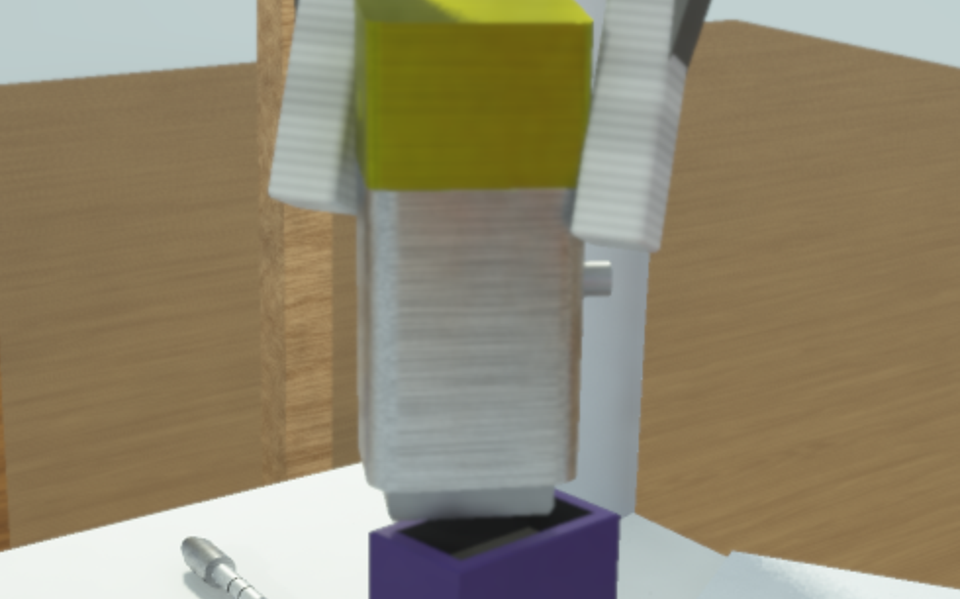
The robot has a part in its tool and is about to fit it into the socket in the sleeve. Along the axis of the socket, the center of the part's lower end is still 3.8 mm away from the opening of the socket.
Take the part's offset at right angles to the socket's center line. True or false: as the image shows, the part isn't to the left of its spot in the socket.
False
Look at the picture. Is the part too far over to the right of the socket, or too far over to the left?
left
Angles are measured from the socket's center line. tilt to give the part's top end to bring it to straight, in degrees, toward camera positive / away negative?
-1.7°
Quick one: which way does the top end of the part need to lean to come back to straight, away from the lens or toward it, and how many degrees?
Away from the lens, 1.7°
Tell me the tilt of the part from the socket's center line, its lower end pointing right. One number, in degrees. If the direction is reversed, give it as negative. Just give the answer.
0.5
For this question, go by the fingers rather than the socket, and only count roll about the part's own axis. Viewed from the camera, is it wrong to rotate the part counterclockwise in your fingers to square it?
Yes
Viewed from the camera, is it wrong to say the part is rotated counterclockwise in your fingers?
No
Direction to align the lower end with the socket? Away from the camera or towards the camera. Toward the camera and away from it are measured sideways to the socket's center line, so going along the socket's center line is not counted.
away
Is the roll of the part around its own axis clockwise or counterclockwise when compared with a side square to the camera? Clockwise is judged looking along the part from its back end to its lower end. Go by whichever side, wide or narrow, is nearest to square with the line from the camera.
counterclockwise
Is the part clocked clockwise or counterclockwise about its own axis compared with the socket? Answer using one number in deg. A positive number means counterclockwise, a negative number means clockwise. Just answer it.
-34.6
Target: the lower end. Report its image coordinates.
[466, 502]
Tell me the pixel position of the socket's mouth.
[496, 521]
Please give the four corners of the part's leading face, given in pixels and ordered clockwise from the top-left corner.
[385, 492], [537, 484], [549, 513], [392, 521]
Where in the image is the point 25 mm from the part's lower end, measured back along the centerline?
[468, 345]
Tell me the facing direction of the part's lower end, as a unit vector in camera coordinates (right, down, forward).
[-0.05, 0.94, 0.35]
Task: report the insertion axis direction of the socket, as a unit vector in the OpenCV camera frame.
[-0.06, 0.95, 0.32]
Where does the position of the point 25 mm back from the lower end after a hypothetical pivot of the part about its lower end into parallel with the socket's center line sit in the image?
[469, 344]
